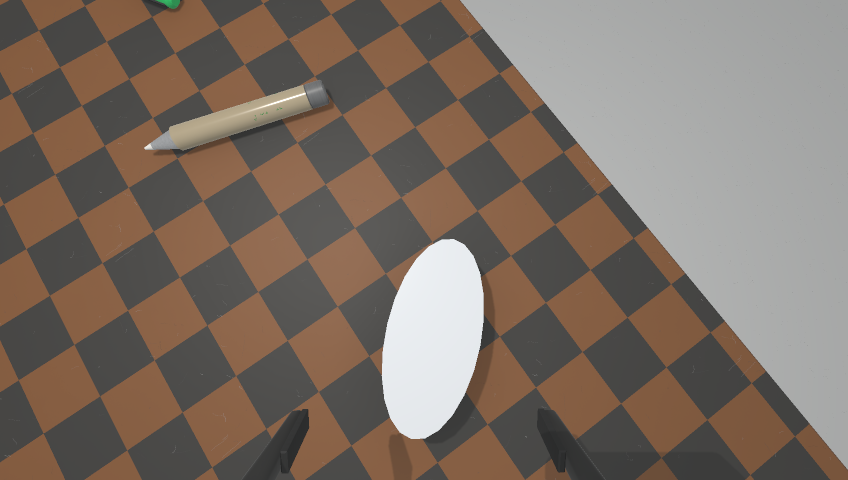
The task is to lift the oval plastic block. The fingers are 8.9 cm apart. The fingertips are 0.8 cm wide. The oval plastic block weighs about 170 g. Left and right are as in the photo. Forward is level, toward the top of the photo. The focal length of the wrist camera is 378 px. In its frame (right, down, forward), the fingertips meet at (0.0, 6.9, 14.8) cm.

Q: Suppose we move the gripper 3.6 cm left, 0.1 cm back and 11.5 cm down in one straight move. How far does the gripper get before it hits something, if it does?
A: About 7.7 cm
